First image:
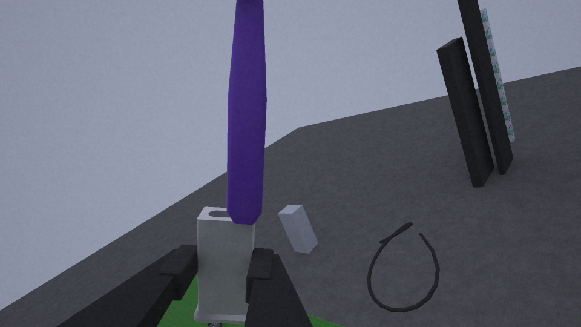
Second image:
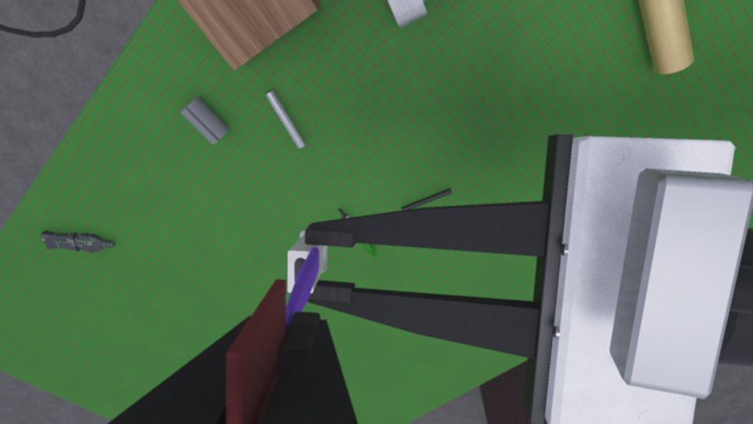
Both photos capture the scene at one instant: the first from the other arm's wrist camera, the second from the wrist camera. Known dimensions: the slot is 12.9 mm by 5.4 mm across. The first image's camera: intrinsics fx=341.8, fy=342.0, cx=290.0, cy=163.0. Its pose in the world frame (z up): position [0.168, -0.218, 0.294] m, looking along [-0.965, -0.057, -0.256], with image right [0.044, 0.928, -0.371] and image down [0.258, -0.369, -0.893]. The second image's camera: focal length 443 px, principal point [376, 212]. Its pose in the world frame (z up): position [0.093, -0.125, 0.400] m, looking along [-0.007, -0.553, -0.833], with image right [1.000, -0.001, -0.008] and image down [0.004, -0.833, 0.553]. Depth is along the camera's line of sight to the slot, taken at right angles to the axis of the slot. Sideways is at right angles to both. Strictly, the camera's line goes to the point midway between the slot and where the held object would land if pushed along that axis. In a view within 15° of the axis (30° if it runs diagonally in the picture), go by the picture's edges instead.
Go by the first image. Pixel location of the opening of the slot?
[227, 214]
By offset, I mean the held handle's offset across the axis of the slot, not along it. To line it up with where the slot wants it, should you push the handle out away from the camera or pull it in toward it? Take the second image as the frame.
Push out
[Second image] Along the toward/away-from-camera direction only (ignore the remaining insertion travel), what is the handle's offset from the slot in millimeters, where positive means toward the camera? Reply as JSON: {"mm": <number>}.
{"mm": 8.7}
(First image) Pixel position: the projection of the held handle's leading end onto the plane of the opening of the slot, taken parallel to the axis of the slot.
[244, 223]
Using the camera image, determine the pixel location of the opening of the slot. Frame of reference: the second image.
[300, 272]
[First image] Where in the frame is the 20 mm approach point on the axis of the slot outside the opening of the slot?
[228, 157]
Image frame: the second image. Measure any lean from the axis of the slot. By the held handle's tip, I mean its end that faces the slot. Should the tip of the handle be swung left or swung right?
It should be swung right.
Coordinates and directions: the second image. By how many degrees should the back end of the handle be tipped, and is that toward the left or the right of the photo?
1.6°, toward the left.
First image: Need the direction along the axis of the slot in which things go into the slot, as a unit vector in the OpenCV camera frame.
[-0.06, 0.96, 0.26]
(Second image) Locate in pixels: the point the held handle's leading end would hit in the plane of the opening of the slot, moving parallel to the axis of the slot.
[315, 258]
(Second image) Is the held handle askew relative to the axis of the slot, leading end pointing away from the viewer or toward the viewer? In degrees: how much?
1.1 degrees away
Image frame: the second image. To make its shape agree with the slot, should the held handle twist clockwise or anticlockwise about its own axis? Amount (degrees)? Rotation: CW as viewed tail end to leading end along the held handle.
0.5 degrees anticlockwise
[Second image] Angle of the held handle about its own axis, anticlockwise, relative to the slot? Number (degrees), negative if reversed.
-0.5
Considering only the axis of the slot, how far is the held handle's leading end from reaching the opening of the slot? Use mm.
0.1 mm
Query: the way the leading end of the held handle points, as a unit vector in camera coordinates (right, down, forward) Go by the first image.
[-0.06, 0.96, 0.29]
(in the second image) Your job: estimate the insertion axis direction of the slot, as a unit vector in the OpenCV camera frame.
[0.01, -0.14, 0.99]
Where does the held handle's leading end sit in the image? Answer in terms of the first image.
[244, 222]
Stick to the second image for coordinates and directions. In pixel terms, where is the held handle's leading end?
[315, 258]
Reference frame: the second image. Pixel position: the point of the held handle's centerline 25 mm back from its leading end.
[308, 274]
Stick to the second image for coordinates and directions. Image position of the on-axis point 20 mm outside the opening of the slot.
[291, 286]
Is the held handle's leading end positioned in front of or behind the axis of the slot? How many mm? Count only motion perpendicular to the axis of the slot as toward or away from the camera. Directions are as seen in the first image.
7.2 mm in front
